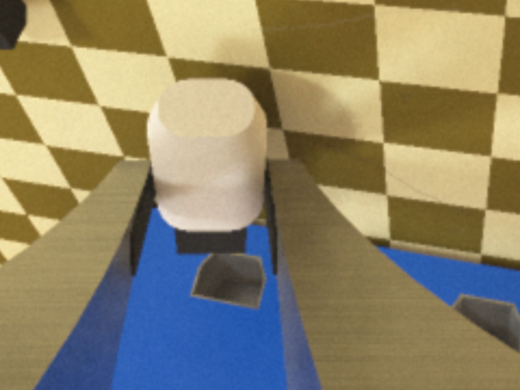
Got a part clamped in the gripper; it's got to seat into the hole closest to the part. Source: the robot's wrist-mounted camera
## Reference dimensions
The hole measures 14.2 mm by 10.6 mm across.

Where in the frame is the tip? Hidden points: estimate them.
(211, 231)
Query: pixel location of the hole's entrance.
(230, 277)
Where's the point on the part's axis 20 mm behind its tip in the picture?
(209, 183)
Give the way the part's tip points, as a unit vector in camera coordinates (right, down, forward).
[0.00, 0.60, 0.80]
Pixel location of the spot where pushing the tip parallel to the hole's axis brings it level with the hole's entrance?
(225, 271)
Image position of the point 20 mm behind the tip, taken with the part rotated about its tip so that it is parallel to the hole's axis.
(194, 180)
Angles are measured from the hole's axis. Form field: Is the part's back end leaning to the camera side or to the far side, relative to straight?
The back end leans 4.7° to the camera side.
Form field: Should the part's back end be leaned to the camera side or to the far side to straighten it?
The back end should be leaned 4.7° to the far side.
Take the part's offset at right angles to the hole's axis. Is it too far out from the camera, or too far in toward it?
Too far out from the camera, 1.7 mm.
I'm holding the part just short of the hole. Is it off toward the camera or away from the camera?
It's off away from the camera.
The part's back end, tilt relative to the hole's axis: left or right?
Right
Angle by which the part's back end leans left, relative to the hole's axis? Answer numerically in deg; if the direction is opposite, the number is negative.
-6.9
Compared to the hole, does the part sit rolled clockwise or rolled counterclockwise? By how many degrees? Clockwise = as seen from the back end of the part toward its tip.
Counterclockwise, 15.0 deg
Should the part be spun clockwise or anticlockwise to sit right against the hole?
clockwise
